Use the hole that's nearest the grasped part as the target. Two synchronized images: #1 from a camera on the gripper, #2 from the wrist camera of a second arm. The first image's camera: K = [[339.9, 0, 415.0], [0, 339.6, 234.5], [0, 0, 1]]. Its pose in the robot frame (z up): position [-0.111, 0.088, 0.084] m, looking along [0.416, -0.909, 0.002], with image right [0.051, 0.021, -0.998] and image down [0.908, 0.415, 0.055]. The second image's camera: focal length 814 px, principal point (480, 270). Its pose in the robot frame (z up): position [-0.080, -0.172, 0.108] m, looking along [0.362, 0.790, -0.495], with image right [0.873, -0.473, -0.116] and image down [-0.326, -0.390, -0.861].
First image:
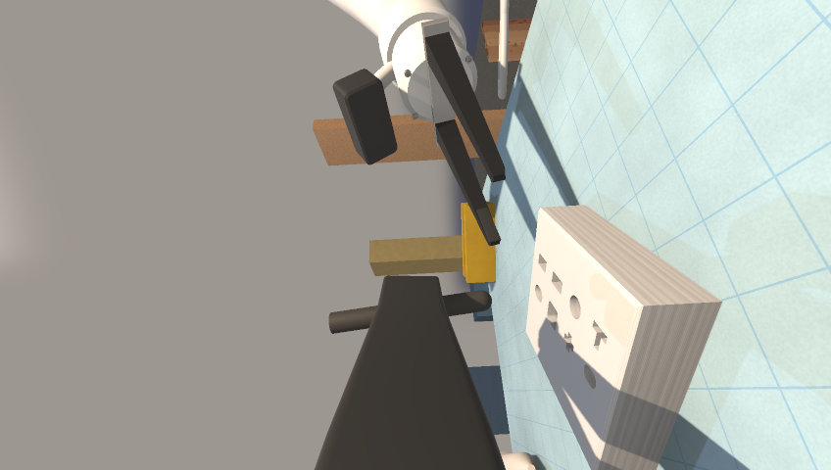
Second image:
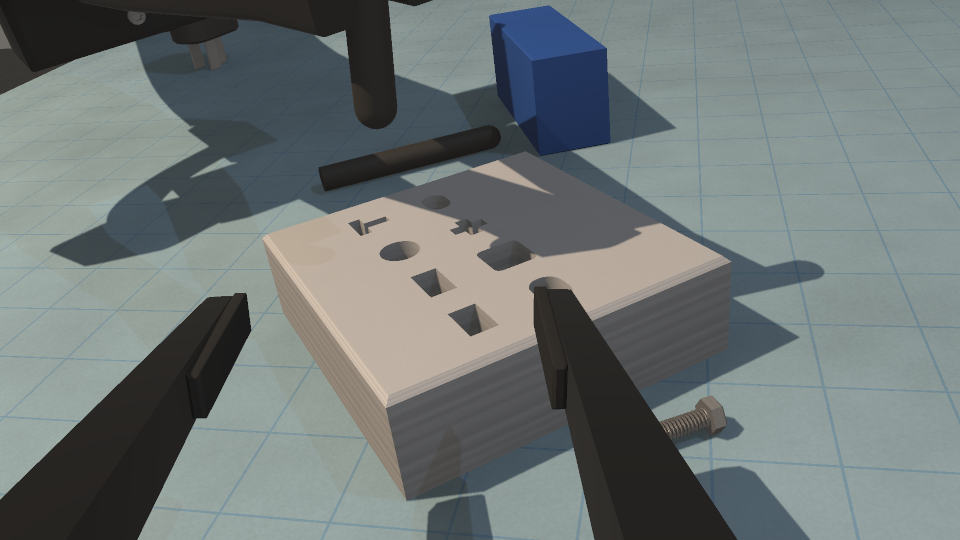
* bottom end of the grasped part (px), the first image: (491, 299)
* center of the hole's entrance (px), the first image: (575, 307)
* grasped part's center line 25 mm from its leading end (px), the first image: (429, 308)
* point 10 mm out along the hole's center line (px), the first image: (549, 308)
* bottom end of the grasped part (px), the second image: (377, 128)
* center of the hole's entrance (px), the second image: (399, 250)
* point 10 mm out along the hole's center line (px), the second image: (392, 210)
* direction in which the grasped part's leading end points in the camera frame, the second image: [0.04, 0.90, 0.44]
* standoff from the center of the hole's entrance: 30.9 mm
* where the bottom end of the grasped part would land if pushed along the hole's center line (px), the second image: (403, 263)
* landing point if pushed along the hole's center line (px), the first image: (569, 294)
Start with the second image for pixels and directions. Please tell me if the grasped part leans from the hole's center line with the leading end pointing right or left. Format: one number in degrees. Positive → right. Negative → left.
-5
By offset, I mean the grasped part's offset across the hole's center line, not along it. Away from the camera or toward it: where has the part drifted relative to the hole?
Toward it
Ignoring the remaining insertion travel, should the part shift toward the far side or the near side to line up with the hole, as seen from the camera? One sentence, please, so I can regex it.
It should shift toward the far side.
